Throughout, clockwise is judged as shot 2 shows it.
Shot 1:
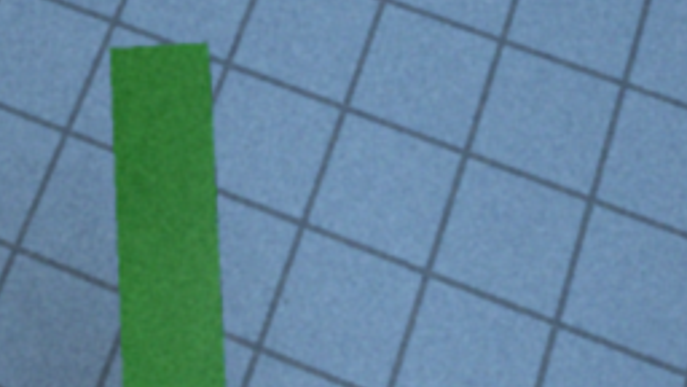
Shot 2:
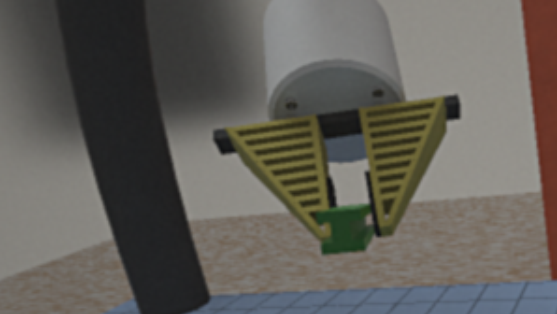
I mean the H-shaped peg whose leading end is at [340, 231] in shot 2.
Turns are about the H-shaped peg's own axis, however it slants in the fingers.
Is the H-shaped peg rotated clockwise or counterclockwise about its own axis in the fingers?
clockwise
